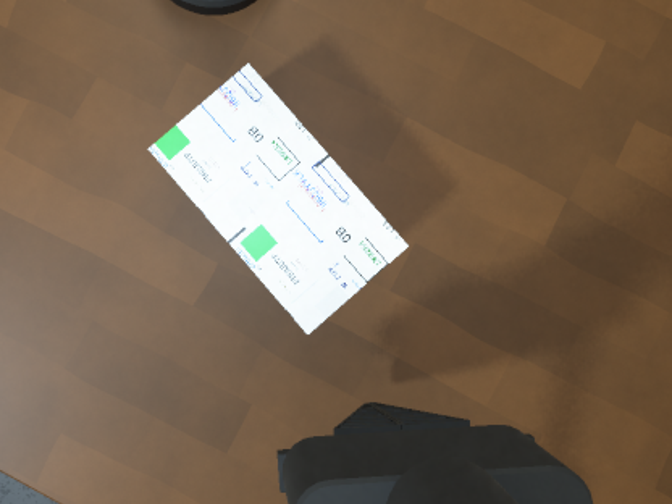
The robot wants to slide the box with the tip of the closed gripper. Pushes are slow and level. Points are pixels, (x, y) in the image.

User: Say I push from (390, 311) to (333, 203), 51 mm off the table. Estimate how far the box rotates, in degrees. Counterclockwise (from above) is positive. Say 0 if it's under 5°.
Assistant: 16
